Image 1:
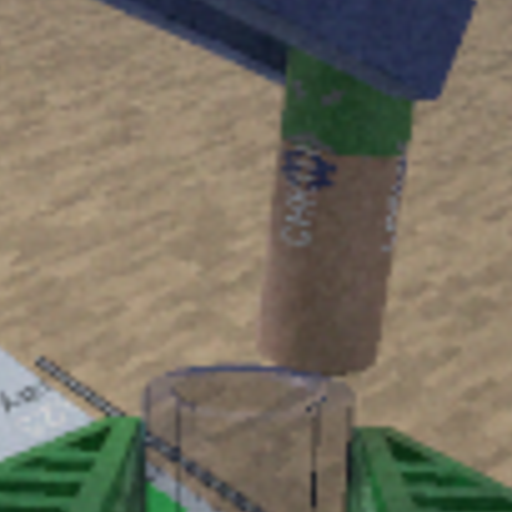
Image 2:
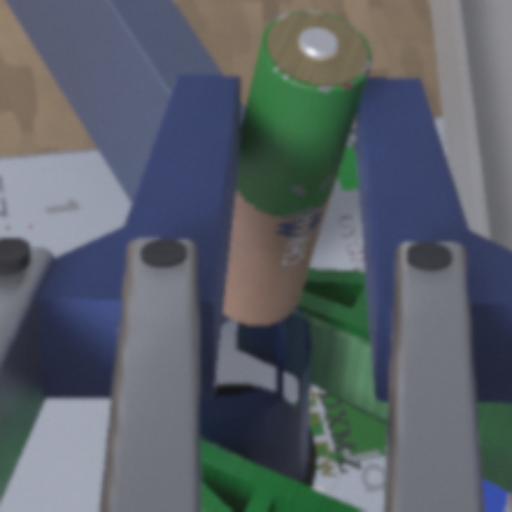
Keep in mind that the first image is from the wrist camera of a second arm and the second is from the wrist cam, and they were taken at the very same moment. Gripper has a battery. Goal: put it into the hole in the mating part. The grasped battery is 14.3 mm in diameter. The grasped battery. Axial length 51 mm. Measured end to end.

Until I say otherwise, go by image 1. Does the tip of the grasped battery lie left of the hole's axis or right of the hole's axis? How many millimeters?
right, 7.5 mm
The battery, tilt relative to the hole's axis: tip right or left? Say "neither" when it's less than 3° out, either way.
left
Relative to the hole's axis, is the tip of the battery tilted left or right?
left
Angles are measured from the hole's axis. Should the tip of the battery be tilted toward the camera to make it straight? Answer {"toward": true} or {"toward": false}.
{"toward": true}
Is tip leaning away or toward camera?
away
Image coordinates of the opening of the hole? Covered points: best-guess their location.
(249, 390)
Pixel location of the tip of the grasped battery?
(315, 352)
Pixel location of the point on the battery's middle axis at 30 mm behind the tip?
(350, 97)
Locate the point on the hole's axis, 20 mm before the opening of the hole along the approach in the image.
(255, 219)
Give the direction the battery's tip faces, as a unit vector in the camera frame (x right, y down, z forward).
[-0.12, 0.94, 0.33]
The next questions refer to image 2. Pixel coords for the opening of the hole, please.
(228, 342)
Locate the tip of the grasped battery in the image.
(253, 285)
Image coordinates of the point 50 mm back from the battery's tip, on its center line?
(317, 47)
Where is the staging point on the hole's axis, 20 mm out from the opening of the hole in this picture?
(224, 258)
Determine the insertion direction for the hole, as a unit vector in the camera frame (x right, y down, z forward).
[-0.02, 0.77, 0.63]
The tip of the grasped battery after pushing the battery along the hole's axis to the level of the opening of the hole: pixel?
(254, 304)
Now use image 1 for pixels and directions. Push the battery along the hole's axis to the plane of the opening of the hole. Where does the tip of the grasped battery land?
(314, 392)
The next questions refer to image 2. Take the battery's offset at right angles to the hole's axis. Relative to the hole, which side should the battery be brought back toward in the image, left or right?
Left
